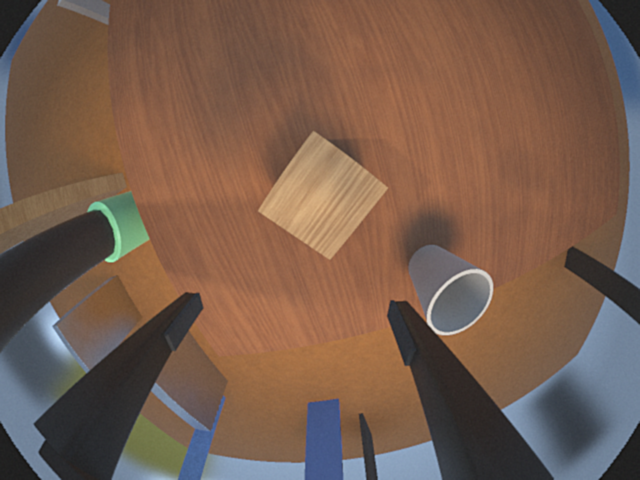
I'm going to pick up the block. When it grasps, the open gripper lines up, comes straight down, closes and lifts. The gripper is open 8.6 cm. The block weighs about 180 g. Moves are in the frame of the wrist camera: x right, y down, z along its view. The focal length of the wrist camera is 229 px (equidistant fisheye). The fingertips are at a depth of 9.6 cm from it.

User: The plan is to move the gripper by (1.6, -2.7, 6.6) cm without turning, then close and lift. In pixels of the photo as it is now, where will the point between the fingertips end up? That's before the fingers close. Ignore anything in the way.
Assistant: (324, 243)

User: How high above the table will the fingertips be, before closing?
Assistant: 7.2 cm

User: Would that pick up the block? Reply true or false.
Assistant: false
